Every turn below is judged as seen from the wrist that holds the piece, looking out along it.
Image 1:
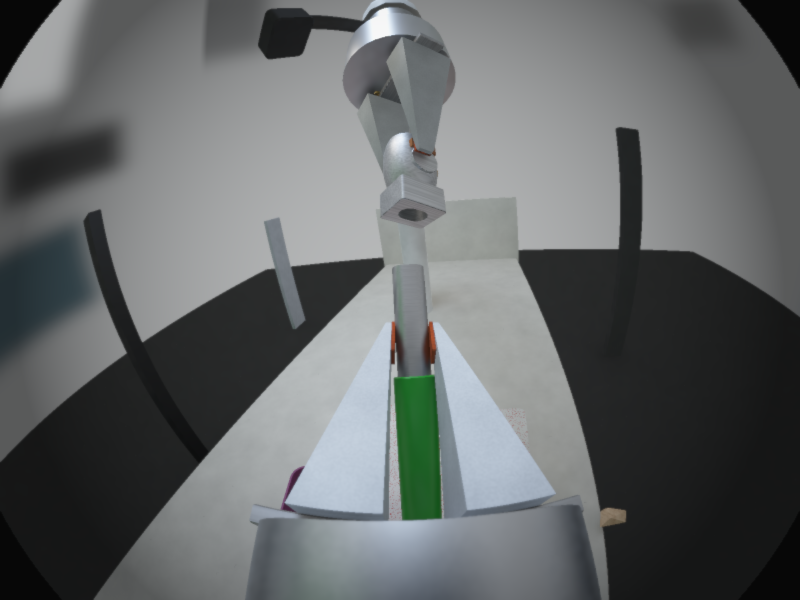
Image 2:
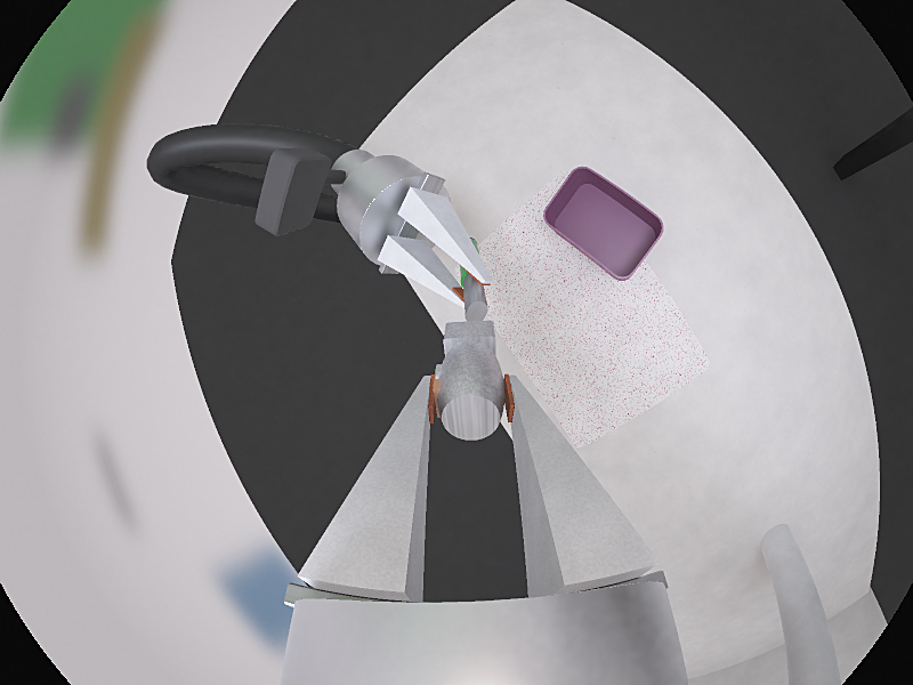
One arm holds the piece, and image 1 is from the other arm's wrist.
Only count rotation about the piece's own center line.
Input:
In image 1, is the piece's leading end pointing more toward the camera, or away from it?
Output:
Toward
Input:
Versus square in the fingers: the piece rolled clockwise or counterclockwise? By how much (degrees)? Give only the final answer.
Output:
Counterclockwise, 4.4°
